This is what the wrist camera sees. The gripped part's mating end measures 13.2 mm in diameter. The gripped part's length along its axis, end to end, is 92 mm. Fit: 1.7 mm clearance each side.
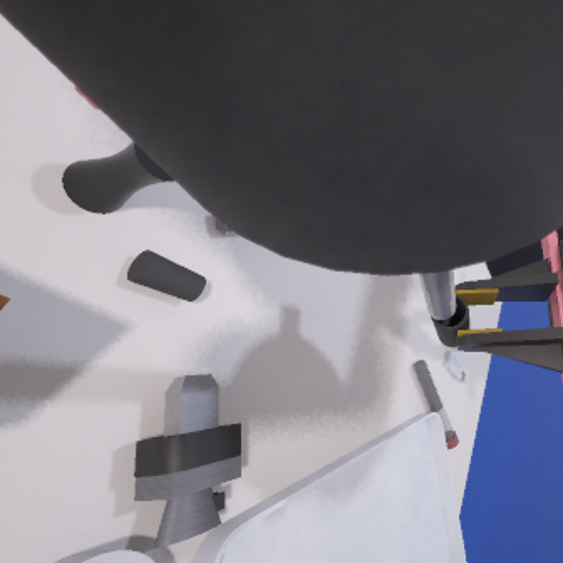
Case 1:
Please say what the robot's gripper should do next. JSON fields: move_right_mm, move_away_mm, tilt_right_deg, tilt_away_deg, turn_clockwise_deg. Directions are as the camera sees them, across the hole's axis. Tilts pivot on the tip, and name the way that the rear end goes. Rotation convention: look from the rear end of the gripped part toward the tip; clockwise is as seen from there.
{"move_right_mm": 3.1, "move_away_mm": 4.3, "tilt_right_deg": -2, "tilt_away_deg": -2, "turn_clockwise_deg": 0}
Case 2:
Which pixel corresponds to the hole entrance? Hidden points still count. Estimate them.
(449, 311)
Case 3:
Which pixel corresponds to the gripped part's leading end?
(441, 306)
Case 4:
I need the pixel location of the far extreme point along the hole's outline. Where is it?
(445, 295)
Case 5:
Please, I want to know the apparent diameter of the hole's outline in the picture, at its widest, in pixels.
33 px
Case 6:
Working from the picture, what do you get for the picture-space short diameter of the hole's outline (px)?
31 px
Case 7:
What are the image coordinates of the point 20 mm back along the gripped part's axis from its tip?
(439, 291)
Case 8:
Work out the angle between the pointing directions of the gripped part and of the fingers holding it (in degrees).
3°
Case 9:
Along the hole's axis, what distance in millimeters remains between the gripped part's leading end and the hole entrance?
Hard to tell from this far: roughly 9 to 32 mm. A closer look would help.
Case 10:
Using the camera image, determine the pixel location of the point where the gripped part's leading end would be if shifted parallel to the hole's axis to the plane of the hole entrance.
(445, 320)
